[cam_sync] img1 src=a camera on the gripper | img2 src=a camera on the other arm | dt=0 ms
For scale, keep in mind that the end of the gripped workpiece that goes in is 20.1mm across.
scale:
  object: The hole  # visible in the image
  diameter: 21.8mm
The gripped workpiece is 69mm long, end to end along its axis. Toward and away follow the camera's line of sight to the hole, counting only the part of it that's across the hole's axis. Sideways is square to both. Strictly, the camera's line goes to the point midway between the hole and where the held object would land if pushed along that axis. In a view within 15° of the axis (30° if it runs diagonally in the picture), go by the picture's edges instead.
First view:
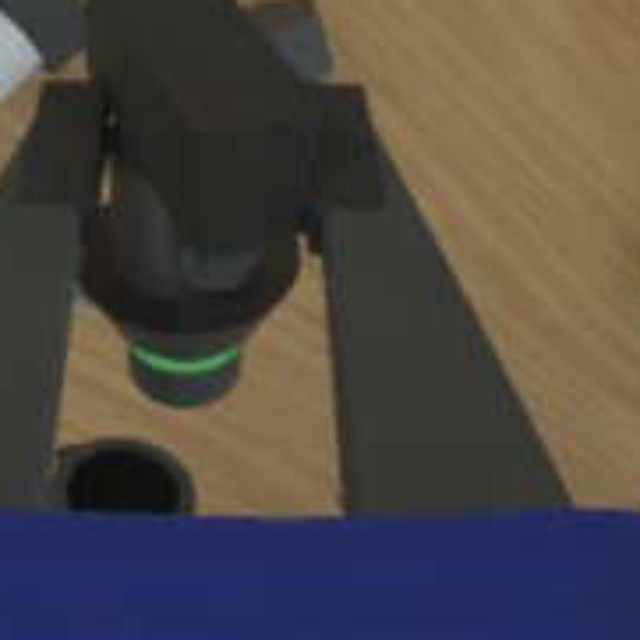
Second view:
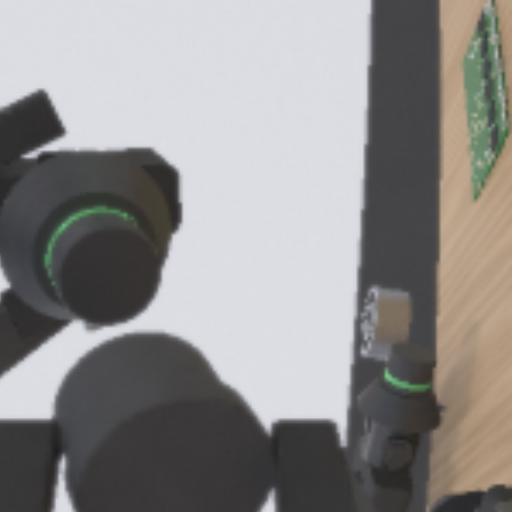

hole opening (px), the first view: (123, 492)
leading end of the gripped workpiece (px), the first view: (185, 368)
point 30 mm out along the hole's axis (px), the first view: (140, 390)
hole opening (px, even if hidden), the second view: (135, 406)
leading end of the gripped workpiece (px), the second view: (110, 277)
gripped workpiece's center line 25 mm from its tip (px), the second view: (86, 240)
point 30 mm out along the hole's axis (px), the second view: (93, 324)
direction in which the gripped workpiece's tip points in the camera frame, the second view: [0.19, 0.41, -0.89]
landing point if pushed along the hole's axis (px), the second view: (155, 353)
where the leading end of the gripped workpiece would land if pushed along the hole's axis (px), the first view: (164, 469)
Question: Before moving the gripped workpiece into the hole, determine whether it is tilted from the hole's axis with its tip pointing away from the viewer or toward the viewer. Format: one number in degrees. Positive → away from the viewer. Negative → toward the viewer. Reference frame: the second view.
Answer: -7
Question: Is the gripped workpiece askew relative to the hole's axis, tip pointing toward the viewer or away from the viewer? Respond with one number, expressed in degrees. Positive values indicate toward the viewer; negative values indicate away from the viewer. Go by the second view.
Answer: 7
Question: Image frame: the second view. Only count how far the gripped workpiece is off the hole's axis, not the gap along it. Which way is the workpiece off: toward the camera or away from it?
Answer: Toward the camera, 7.3 mm.
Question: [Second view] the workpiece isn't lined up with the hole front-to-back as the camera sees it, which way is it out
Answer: forward, toward the camera
